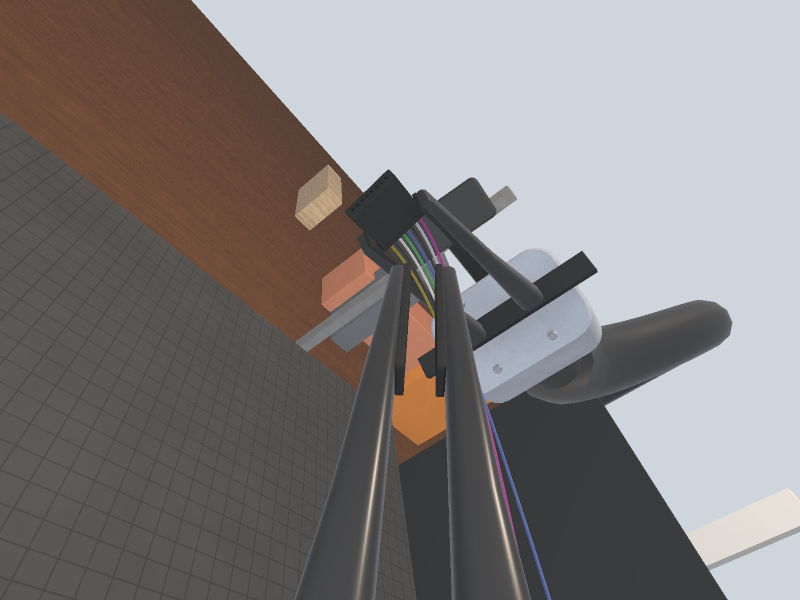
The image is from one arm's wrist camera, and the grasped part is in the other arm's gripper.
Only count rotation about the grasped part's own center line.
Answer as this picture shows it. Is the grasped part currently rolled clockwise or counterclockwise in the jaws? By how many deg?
Counterclockwise, 11 degrees

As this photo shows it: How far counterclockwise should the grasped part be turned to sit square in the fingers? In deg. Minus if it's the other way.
-11

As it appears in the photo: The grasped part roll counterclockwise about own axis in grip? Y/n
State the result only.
Yes
